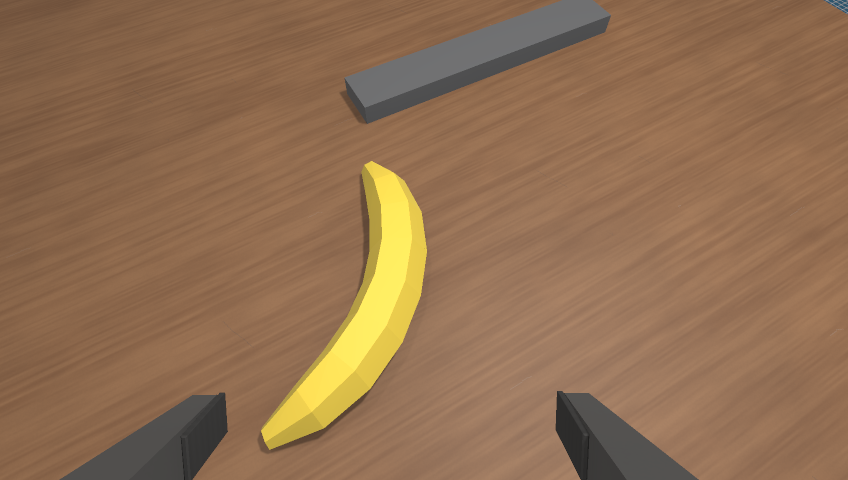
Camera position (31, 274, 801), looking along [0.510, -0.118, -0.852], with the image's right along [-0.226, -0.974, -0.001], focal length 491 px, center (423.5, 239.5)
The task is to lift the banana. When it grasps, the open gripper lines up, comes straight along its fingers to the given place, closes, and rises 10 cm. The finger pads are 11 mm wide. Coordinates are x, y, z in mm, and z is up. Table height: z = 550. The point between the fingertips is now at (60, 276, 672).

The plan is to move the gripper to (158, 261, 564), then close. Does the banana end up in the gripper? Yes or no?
Yes

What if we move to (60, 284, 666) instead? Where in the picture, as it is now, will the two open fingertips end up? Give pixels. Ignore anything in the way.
(201, 426) and (519, 424)

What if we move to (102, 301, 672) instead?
(134, 285) and (421, 284)

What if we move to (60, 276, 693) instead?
(194, 390) and (577, 388)

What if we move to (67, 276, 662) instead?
(239, 394) and (537, 393)

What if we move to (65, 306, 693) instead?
(49, 400) and (435, 398)

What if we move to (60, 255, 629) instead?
(335, 426) and (584, 425)
